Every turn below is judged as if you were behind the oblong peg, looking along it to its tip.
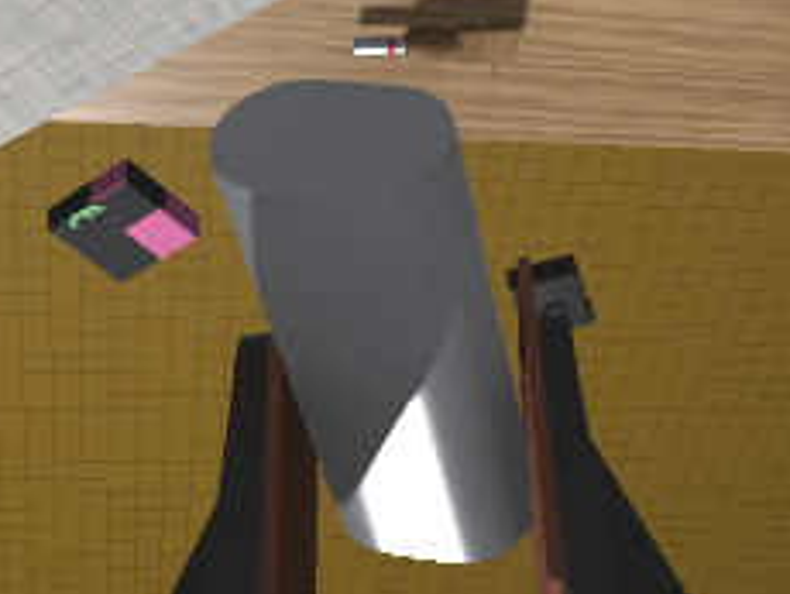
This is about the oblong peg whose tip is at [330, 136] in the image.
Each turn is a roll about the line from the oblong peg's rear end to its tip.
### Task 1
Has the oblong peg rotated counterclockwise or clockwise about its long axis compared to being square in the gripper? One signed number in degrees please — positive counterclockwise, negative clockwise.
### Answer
20
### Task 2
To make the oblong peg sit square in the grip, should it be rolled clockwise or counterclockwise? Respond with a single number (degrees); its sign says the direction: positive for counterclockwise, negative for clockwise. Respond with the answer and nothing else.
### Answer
-20
